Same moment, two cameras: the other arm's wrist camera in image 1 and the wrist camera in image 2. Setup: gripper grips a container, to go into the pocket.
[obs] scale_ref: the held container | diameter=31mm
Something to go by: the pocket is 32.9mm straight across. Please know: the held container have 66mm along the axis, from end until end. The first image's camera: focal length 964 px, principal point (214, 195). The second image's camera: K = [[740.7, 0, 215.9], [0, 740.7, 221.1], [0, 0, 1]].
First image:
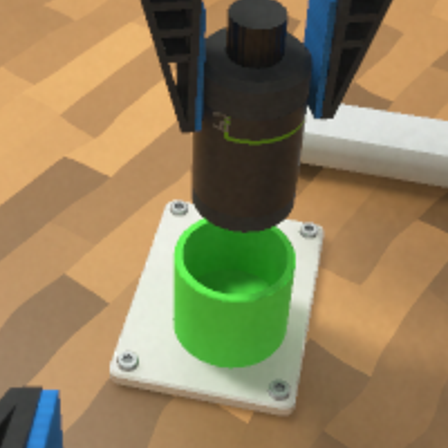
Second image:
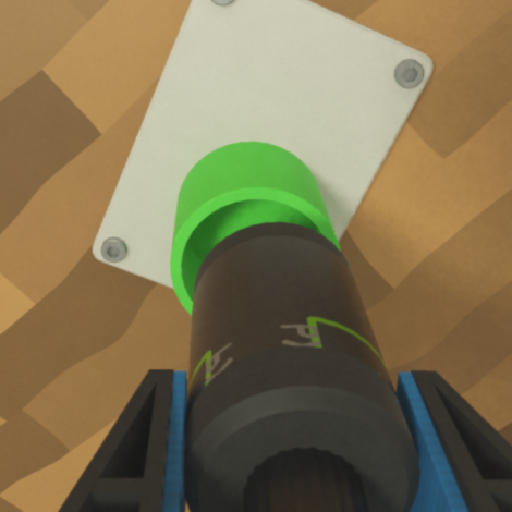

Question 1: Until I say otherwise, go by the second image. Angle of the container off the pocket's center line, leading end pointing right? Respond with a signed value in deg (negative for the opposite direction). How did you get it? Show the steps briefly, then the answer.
Leading end at (272, 290)
50 mm back along its center line: (299, 473)
If it were straight, that would be at (299, 473)
The difference has a component of 0.0 px right
At about 7.54 px/mm, that's 0.0 / 7.54 = 0.0 mm
Its tail end leans asin(0.0 / 50) = 0° that way
=> 0

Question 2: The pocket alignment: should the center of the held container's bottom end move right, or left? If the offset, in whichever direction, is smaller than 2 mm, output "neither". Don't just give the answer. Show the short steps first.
Leading end at (272, 290), pocket at (255, 268)
Gap along the axis ≈ 18.4 mm
Pushed straight in, it lands at (266, 249)
Its miss has a component of 13.6 px right
Scale that way ≈ 4.58 px/mm
Offset = 13.6 / 4.58 = 3.0 mm
=> left

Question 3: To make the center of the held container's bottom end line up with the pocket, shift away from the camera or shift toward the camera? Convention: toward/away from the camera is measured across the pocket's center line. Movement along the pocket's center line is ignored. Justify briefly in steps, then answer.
The second image: leading end at (272, 290), pocket at (255, 268)
The first image: leading end at (242, 200), pocket at (235, 254)
Let g be the gap along the axis, d the offset away from the second image's camera, and s the offset to the right in the second image
s ≈ 3.0 mm
In the second image it looks 4.6 mm out along the axis: 0.46 g + 0.89 d - 0.02 s = 4.6
In the first image it looks 16.4 mm out along the axis: 0.69 g - 0.66 d + 0.29 s = 16.4
Solving: g = 18.4 mm, d = -4.3 mm
=> away
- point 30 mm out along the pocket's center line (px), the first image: (240, 183)
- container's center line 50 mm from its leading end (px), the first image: (253, 63)
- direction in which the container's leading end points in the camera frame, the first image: [-0.04, 0.73, 0.68]
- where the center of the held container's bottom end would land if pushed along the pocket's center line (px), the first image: (239, 243)
